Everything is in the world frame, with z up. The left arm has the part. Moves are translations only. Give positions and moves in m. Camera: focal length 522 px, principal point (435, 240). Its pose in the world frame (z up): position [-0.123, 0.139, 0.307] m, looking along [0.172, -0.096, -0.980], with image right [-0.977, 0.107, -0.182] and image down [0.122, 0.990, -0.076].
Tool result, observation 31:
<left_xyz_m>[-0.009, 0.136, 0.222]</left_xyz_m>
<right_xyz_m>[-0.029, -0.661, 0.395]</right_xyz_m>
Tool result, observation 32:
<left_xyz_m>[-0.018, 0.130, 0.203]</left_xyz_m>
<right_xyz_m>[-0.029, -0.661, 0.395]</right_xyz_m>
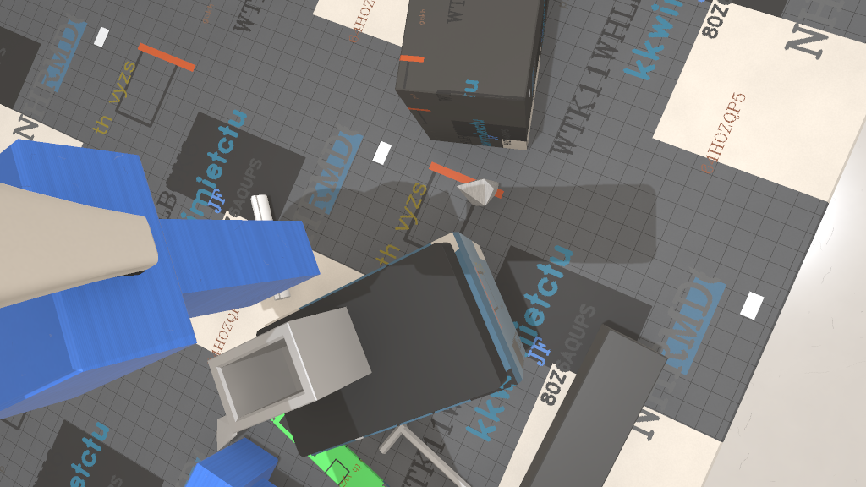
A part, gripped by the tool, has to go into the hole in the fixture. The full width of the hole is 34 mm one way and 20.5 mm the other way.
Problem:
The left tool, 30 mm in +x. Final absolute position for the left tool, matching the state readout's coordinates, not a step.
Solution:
[0.012, 0.130, 0.203]
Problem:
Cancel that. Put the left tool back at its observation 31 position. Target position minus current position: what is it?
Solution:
[0.009, 0.006, 0.019]
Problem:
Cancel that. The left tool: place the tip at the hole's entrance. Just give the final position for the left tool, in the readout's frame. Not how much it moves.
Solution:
[-0.003, 0.171, 0.193]
